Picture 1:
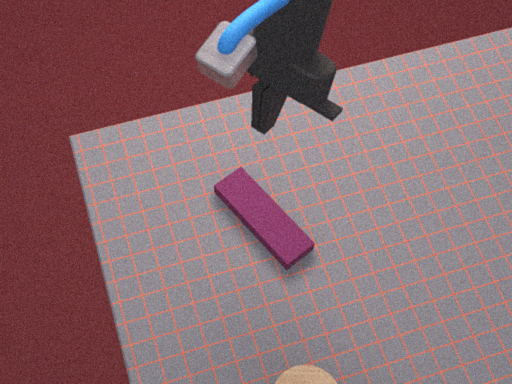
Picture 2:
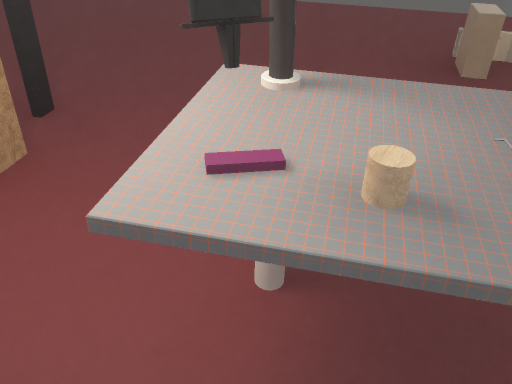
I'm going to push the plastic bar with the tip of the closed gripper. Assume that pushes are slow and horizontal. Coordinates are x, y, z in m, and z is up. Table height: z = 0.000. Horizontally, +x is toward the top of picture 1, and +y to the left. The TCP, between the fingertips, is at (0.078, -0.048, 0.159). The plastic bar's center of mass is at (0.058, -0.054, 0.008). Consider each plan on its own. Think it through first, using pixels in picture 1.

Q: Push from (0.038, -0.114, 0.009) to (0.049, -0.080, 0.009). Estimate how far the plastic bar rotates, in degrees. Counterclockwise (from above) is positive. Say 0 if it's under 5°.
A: Center of mass: (263, 217)
Path: (317, 234) to (286, 224)
Looking along the push, its line passes 0.001 m left of the center of mass.
The fingertip meets that side 58° from head-on, so it slides along it, and the force ends up left of the center of mass.
That turns it clockwise.
Answer: -13

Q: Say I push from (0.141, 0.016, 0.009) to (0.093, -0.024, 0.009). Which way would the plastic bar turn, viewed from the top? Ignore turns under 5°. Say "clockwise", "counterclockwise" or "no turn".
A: Center of mass: (263, 217)
Path: (202, 153) to (237, 189)
The line of the push goes through the center of mass.
That leaves almost no lever to turn it.
Answer: no turn

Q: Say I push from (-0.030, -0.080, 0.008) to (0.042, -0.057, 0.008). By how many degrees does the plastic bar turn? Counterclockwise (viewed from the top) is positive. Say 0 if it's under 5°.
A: Center of mass: (263, 217)
Path: (288, 291) to (266, 230)
Looking along the push, its line passes 0.001 m left of the center of mass.
The fingertip meets that side 67° from head-on, so it slides along it, and the force ends up right of the center of mass.
That turns it counterclockwise.
Answer: 12

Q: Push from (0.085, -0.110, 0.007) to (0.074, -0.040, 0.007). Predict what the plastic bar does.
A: Center of mass: (263, 217)
Path: (312, 197) to (250, 205)
Looking along the push, its line passes 0.017 m right of the center of mass.
Pushing on the right turns it counterclockwise.
Answer: It slides, and turns counterclockwise by about 25° (seen from above).

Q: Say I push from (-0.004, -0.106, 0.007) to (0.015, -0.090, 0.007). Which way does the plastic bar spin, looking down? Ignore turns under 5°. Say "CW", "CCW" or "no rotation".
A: Center of mass: (263, 217)
Path: (311, 269) to (296, 253)
The line of the push goes through the center of mass.
That leaves almost no lever to turn it.
Answer: no rotation

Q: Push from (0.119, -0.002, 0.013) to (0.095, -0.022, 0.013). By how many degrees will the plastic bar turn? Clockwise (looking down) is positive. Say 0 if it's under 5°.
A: Center of mass: (263, 217)
Path: (218, 167) to (235, 186)
The line of the push goes through the center of mass.
That leaves almost no lever to turn it.
Answer: 0

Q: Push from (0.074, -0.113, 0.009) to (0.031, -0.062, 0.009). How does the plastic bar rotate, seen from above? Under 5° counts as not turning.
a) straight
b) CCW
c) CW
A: Center of mass: (263, 217)
Path: (315, 204) to (270, 238)
Looking along the push, its line passes 0.026 m left of the center of mass.
Pushing on the left turns it clockwise.
Answer: c

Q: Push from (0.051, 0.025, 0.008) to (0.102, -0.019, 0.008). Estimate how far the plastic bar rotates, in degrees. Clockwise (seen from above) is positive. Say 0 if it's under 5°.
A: Center of mass: (263, 217)
Path: (192, 222) to (233, 183)
Looking along the push, its line passes 0.055 m left of the center of mass.
Pushing on the left turns it clockwise.
Answer: 26
